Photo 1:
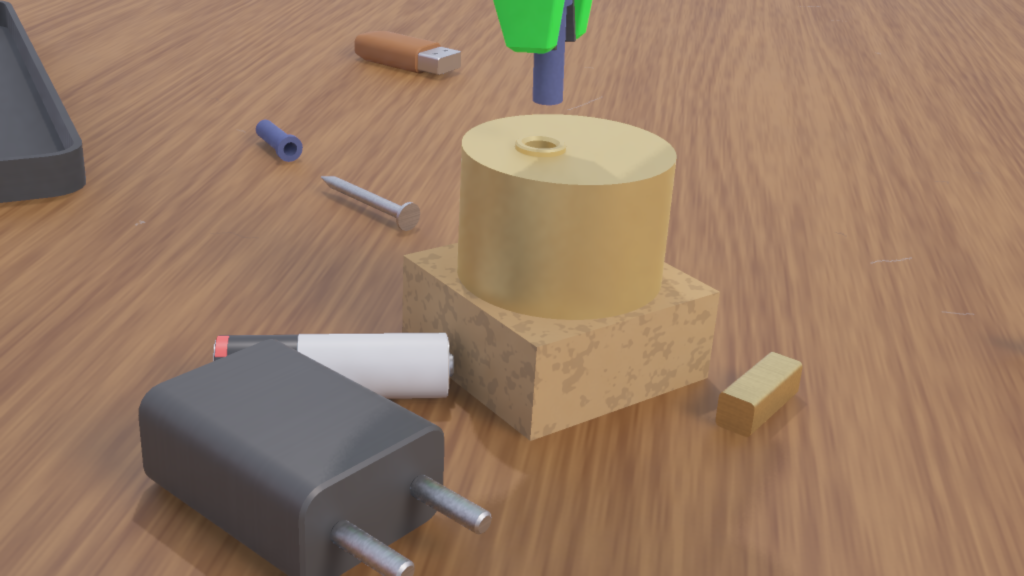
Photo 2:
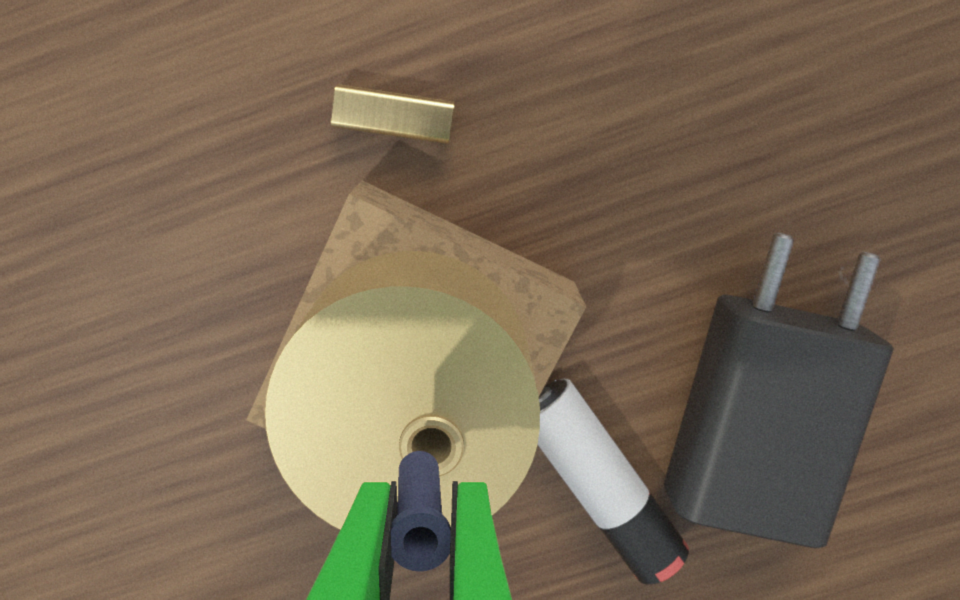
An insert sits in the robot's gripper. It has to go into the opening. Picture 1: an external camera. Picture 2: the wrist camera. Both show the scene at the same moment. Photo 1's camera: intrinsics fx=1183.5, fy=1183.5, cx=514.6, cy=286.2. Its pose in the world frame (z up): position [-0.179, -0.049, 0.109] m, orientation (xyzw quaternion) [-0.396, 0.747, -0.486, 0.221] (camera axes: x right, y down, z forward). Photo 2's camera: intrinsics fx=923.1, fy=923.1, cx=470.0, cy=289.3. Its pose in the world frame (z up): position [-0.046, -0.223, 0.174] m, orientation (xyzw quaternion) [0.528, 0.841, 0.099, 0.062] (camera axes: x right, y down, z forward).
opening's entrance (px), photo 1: [540, 142]
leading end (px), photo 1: [547, 100]
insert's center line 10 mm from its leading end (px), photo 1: [549, 55]
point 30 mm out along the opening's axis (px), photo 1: [550, 3]
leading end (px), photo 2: [418, 469]
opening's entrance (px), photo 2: [431, 448]
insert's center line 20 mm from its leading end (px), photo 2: [420, 530]
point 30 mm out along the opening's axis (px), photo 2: [422, 534]
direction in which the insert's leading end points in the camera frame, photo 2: [-0.06, -0.24, 0.97]
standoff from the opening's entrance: 9 mm
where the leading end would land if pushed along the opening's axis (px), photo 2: [421, 447]
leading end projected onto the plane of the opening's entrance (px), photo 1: [544, 140]
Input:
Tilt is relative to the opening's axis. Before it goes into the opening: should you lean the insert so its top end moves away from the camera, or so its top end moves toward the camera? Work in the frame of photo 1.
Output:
away
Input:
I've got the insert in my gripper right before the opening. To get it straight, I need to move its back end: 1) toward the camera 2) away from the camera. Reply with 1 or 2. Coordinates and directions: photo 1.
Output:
2
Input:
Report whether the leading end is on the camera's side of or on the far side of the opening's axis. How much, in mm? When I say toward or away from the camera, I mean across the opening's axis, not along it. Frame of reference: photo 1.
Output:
far side, 1 mm
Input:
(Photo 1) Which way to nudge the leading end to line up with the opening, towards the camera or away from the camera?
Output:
towards
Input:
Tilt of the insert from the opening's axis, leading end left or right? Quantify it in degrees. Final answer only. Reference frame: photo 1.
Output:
right, 2.0°
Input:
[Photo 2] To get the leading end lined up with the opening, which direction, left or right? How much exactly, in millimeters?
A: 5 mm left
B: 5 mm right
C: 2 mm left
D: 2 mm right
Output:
D
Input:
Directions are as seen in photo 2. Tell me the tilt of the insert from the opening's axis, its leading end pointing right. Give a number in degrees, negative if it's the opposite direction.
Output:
-3.7
